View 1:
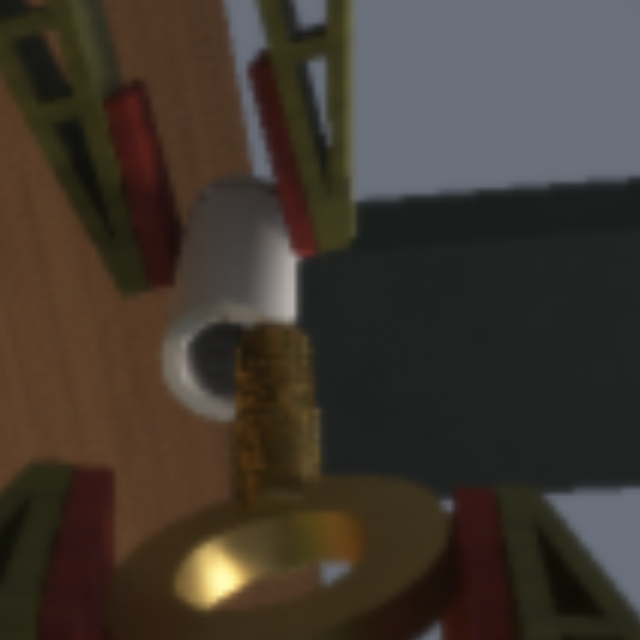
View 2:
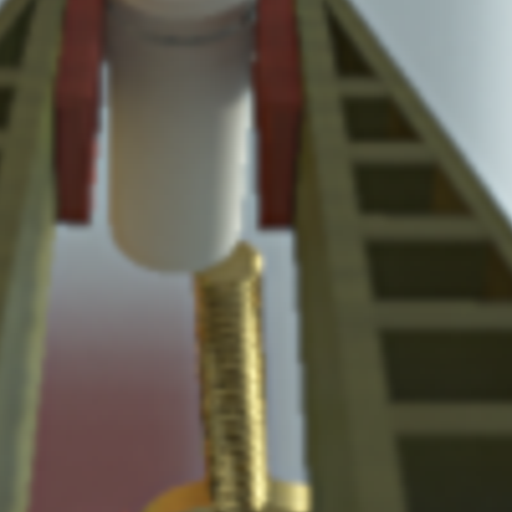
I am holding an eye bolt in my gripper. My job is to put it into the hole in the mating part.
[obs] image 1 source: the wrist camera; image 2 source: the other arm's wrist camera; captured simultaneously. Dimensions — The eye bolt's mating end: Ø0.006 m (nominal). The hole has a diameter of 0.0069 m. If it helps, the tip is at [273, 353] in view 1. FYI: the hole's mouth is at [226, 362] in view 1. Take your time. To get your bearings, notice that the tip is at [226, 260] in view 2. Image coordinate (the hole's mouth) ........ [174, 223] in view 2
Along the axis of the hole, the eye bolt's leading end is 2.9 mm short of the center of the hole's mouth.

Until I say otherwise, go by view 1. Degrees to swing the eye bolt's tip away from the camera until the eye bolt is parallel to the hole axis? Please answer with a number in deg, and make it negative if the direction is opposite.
-8

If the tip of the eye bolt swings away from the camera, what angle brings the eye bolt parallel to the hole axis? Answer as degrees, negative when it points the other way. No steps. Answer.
-8

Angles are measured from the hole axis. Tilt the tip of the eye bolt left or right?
Right

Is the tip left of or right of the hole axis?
right

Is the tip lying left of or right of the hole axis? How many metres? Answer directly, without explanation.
right, 0.004 m

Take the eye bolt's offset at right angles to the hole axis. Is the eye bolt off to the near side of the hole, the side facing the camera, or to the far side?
near

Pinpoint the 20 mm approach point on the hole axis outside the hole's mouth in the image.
[211, 492]

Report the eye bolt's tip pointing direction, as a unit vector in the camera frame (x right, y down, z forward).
[-0.02, -0.37, 0.93]

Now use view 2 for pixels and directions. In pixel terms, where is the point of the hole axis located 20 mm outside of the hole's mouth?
[170, 365]

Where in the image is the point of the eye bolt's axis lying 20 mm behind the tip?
[233, 418]

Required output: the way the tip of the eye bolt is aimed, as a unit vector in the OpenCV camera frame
[-0.04, -0.84, -0.55]

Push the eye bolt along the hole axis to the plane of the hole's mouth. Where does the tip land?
[228, 237]

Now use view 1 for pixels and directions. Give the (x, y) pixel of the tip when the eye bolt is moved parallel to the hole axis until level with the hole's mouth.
[274, 336]
